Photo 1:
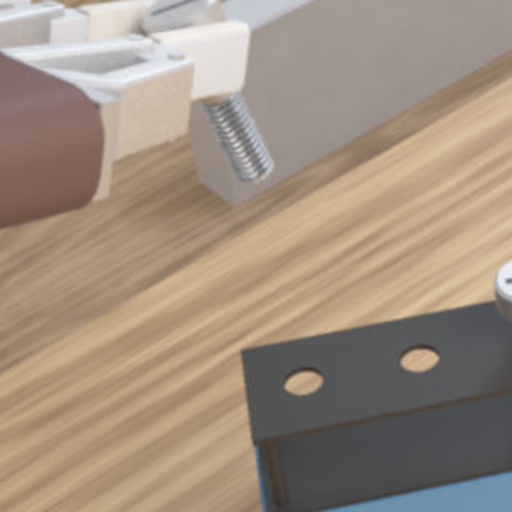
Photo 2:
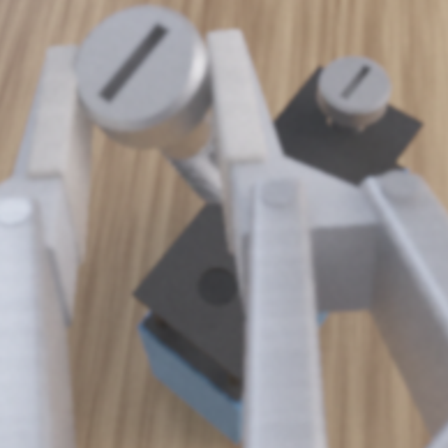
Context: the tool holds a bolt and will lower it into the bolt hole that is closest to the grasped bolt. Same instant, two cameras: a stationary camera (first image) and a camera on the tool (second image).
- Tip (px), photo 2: (216, 179)
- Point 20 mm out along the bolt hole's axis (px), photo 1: (295, 334)
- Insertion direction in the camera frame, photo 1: [0.08, 0.85, 0.52]
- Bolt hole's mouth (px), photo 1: (303, 380)
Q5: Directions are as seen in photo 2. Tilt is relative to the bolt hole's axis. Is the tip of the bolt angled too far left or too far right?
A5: Too far right
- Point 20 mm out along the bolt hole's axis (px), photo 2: (216, 265)
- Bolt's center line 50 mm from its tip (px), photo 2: (151, 87)
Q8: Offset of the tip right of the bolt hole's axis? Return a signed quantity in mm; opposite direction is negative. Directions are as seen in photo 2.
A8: 0.7
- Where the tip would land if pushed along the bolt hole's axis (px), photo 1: (295, 389)
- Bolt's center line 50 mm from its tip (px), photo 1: (190, 34)
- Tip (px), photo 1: (256, 172)
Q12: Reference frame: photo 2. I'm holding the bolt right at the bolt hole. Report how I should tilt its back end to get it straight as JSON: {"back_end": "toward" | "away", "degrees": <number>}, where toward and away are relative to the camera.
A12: {"back_end": "away", "degrees": 7}
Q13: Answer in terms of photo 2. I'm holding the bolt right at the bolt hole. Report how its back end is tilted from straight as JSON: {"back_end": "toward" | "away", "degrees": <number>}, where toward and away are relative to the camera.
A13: {"back_end": "toward", "degrees": 7}
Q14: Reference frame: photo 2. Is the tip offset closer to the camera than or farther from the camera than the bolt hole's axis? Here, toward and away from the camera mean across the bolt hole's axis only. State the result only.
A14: Closer
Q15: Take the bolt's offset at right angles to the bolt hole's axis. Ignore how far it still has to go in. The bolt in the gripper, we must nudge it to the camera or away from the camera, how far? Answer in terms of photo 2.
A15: Away from the camera, 4.5 mm.
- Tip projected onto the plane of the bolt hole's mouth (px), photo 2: (220, 300)
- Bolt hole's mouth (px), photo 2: (217, 286)
